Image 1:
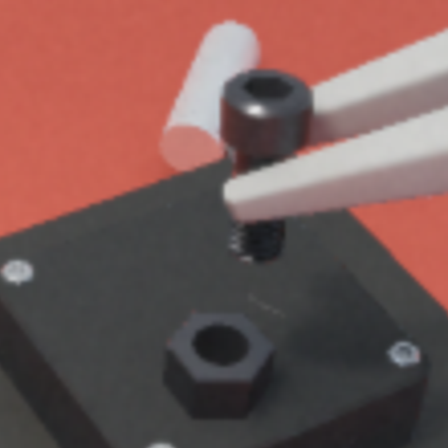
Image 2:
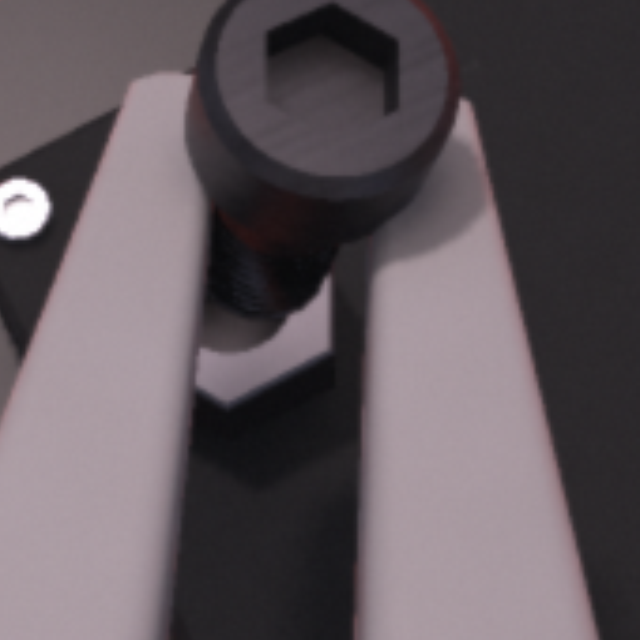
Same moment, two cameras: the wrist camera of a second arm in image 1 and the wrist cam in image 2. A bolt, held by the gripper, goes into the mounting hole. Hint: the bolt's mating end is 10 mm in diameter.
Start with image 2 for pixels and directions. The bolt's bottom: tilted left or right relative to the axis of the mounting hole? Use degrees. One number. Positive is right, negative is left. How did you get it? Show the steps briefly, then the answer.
Bottom at (259, 259)
30 mm back along its center line: (326, 85)
If it were straight, that would be at (245, 90)
The difference has a component of 80.5 px right
At about 17.07 px/mm, that's 80.5 / 17.07 = 4.7 mm
Its tail end leans asin(4.7 / 30) = 9° that way, so its bottom points left
So: -9

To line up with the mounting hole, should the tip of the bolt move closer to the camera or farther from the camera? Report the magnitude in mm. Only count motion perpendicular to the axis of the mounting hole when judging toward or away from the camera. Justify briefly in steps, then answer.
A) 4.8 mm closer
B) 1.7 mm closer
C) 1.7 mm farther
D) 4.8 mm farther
Image 2: bottom at (259, 259), mounting hole at (229, 292)
Image 1: bottom at (255, 249), mounting hole at (220, 344)
Let g be the gap along the axis, d the offset away from image 2's camera, and s the offset to the right in image 2
s ≈ 2.5 mm
In image 2 it looks 2.1 mm out along the axis: 0.32 g + 0.95 d - 0.02 s = 2.1
In image 1 it looks 17.3 mm out along the axis: 0.7 g - 0.17 d + 0.69 s = 17.3
Solving: g = 21.1 mm, d = -4.8 mm
So: D

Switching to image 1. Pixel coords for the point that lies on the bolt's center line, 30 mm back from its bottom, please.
(267, 99)

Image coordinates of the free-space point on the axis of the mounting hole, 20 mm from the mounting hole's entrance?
(230, 264)

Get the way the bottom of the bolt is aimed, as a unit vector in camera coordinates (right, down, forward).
[-0.01, 0.80, 0.61]

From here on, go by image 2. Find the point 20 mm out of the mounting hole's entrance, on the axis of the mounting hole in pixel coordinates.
(218, 205)

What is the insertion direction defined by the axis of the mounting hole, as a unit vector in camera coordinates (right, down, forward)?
[0.12, 0.36, 0.92]

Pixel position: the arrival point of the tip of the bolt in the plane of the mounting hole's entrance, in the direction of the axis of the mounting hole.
(265, 344)

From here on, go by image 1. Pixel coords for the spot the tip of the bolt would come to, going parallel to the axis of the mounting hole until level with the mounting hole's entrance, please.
(244, 333)
